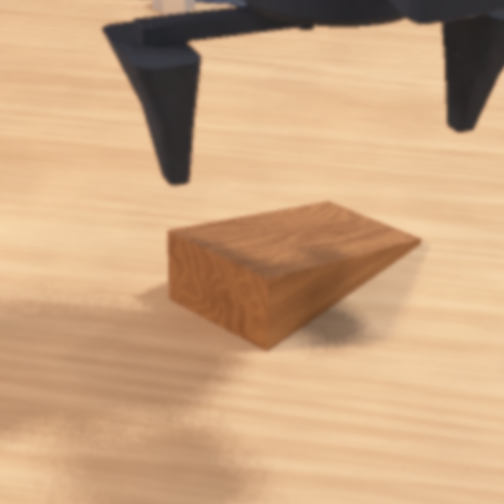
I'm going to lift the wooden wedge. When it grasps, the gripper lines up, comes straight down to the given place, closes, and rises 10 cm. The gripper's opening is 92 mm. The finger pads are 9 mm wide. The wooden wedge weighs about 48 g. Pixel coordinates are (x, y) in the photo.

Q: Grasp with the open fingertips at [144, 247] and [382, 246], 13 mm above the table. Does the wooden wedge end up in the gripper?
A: No
